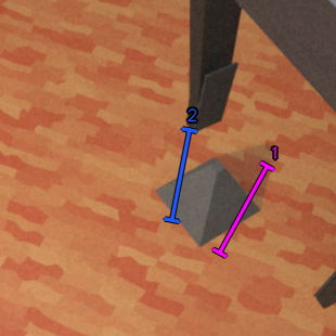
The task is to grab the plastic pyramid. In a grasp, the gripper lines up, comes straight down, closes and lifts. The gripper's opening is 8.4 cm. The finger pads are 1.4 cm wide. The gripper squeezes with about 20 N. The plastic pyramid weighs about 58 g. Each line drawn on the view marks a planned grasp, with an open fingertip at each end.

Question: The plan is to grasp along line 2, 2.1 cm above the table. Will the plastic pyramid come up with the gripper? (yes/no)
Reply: no
